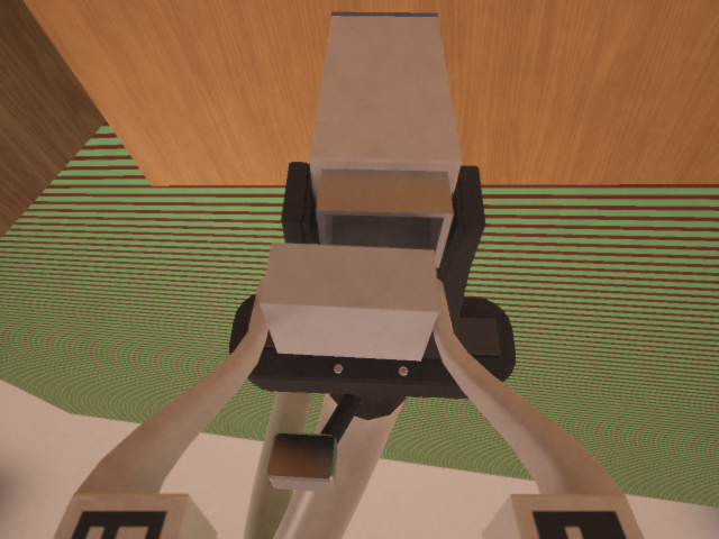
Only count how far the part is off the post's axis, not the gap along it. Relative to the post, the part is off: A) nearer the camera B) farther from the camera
B
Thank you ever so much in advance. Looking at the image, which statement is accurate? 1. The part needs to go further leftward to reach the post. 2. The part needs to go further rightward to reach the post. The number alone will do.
2
